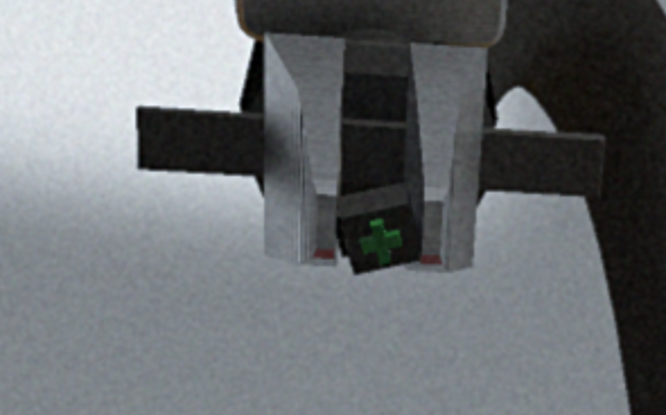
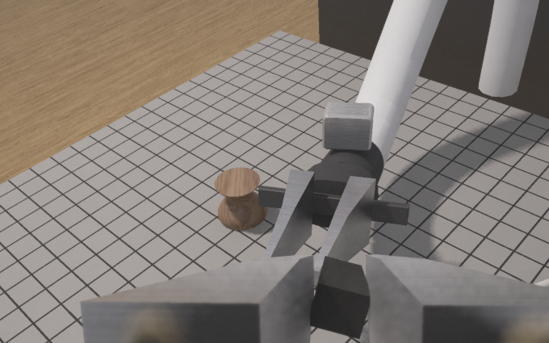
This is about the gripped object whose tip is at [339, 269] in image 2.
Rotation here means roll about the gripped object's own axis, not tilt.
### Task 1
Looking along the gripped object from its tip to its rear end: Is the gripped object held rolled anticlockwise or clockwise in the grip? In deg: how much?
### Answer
15° anticlockwise
